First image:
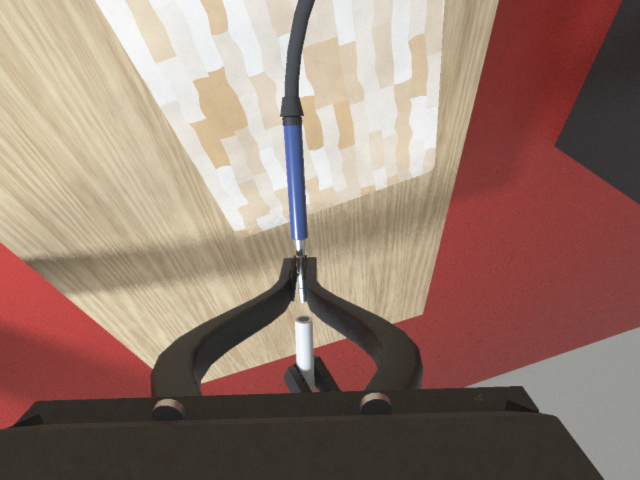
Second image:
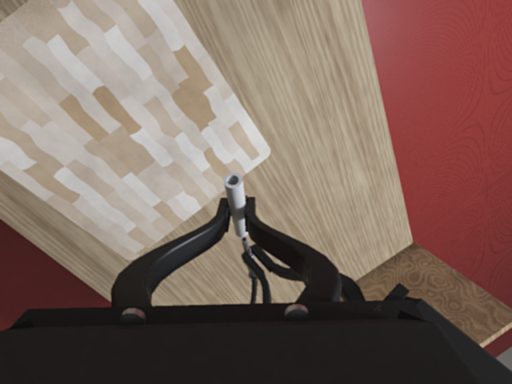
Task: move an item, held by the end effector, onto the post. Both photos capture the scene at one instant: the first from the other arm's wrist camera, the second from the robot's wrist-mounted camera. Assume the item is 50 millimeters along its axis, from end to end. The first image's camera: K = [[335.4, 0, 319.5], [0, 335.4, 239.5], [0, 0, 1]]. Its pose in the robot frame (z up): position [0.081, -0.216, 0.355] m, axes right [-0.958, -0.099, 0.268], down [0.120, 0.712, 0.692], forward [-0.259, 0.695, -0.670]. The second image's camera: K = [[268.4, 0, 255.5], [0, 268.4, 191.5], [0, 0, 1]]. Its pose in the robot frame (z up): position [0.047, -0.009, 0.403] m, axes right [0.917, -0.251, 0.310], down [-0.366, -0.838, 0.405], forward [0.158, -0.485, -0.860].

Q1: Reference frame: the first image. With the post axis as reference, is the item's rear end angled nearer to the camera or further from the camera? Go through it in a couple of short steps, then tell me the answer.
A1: Leading end at [303, 319]
20 mm back along its center line: [305, 361]
If it were straight, that would be at [306, 360]
The difference has a component of 1.4 px nearer to the camera
At about 1.47 px/mm, that's 1.4 / 1.47 = 1.0 mm
Its rear end leans asin(1.0 / 20) = 3° that way, so its leading end points further from the camera
Final answer: Nearer
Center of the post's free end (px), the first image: [303, 300]
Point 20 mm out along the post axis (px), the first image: [306, 343]
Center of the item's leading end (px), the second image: [241, 231]
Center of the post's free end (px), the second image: [244, 239]
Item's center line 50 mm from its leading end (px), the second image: [232, 180]
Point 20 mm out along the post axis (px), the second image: [239, 224]
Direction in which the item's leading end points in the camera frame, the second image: [0.02, 0.52, 0.85]
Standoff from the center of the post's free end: 8.8 mm
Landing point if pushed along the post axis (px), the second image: [243, 237]
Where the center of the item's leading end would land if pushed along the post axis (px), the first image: [302, 299]
